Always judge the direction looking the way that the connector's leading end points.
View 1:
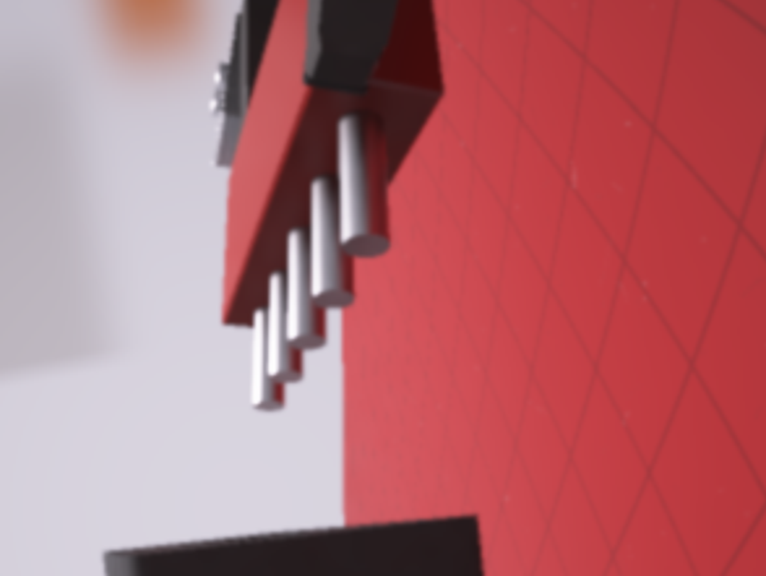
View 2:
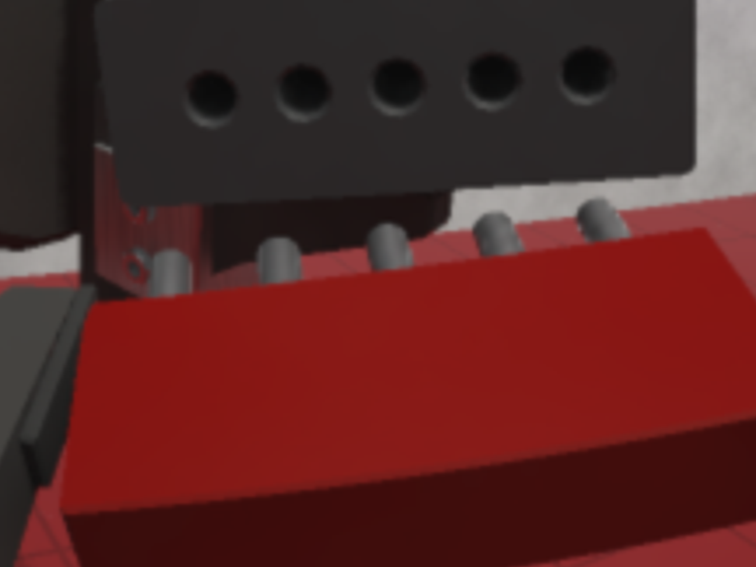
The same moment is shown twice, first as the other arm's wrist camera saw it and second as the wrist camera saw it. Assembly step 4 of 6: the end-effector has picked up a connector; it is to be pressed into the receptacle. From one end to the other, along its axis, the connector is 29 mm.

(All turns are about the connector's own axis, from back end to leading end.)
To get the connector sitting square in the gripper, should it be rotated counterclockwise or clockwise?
Clockwise
